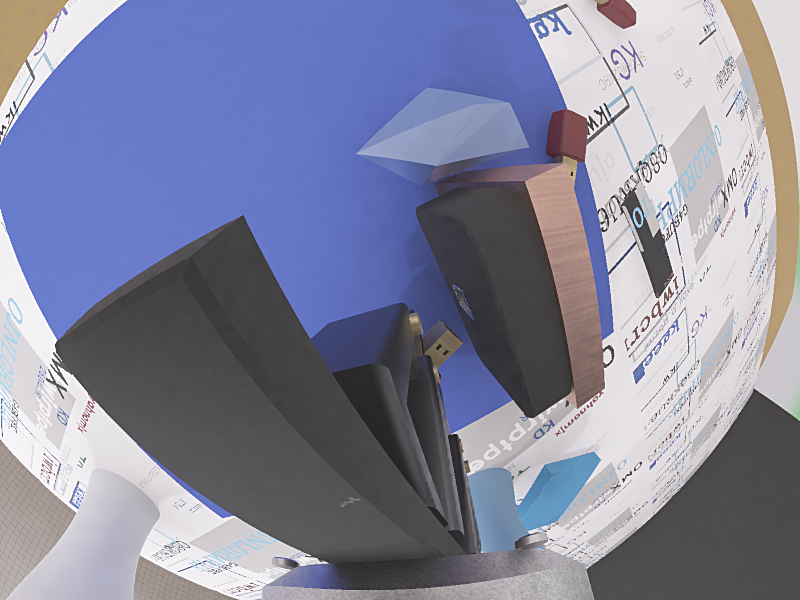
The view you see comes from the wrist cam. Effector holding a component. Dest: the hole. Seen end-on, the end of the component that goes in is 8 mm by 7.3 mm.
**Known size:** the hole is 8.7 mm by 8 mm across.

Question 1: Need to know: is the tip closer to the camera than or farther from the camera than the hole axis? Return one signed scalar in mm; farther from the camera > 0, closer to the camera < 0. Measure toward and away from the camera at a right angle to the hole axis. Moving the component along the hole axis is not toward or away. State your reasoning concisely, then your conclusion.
Tip at (450, 329), hole at (462, 300)
Gap along the axis ≈ 7.7 mm
Pushed straight in, it lands at (472, 317)
Its miss has a component of 0.8 px closer to the camera
Scale that way ≈ 0.63 px/mm
Offset = 0.8 / 0.63 = 1.3 mm
=> -1.3
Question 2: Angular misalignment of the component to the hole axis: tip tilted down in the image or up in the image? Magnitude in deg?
Up, 17 deg
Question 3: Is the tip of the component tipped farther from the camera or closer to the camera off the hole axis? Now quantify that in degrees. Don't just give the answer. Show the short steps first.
If it were straight, the component would be seen about 83° from end-on
It's seen about 93° from end-on
Its back end leans 93 - 83 = 10° farther from the camera, so its tip points closer to the camera
=> Closer, 10 deg
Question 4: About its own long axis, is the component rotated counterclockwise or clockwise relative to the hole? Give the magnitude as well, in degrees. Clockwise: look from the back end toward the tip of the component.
Clockwise, 9 deg
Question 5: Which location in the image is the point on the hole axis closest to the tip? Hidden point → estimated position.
(440, 311)
